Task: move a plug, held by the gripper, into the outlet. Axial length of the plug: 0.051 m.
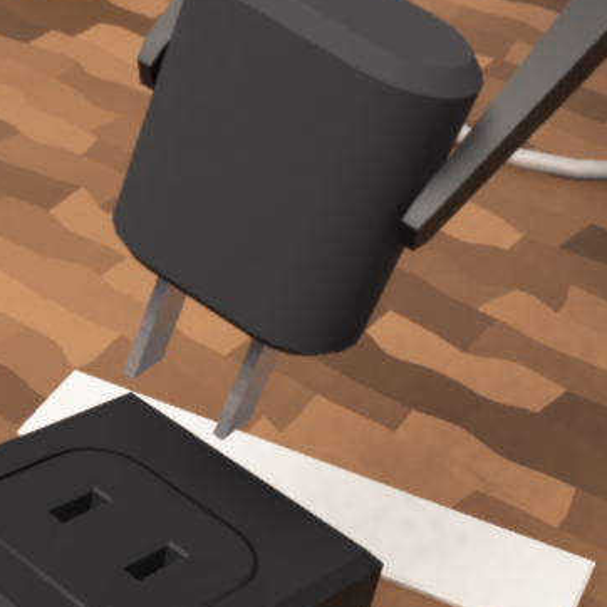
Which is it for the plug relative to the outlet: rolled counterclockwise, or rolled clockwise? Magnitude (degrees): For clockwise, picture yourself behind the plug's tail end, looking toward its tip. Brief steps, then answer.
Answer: Across its tip, its midline runs from x=137, y=364 to x=236, y=431
Matched to the outlet, that would run from x=145, y=360 to x=228, y=436
So it's rolled about 12° counterclockwise
=> 12° counterclockwise

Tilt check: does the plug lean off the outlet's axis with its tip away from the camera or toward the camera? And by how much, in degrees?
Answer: 7° away

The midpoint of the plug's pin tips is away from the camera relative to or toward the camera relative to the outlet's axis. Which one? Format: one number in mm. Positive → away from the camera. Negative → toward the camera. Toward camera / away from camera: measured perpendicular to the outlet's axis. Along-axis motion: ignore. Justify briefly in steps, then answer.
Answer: Tip at x=186, y=397, outlet at x=115, y=531
Gap along the axis ≈ 15.9 mm
Pushed straight in, it lands at x=163, y=508
Its miss has a component of 31.7 px away from the camera
Scale that way ≈ 5.04 px/mm
Offset = 31.7 / 5.04 = 6.3 mm
=> 6.3

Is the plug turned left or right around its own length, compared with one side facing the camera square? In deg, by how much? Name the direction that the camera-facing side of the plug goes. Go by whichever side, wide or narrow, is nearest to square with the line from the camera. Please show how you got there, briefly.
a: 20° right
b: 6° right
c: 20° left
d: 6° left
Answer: Across its tip, its midline runs from x=137, y=364 to x=236, y=431
Square to the camera, that would run from x=128, y=374 to x=243, y=420
So it's rolled about 20° left
=> c

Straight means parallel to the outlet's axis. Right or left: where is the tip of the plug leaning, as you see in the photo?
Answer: left

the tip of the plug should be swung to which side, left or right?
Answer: right

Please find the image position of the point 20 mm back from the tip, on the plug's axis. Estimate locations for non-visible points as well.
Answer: x=242, y=258

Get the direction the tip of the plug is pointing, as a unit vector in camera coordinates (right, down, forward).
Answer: [-0.31, 0.74, 0.60]

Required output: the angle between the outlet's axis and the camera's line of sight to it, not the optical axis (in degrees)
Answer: 53

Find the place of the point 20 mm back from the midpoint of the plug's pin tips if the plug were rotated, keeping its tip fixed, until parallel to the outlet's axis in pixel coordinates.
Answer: x=217, y=241

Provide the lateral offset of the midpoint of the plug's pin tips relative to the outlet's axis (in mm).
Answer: 8.0
